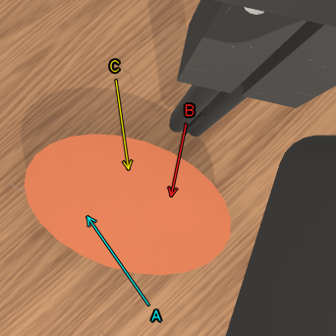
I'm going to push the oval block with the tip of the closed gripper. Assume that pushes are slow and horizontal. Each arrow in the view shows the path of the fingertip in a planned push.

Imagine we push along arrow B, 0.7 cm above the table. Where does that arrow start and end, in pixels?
From [186, 123] to [171, 195]

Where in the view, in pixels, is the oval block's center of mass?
[125, 203]

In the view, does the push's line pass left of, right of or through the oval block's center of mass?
Right of it

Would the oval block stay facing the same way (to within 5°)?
No
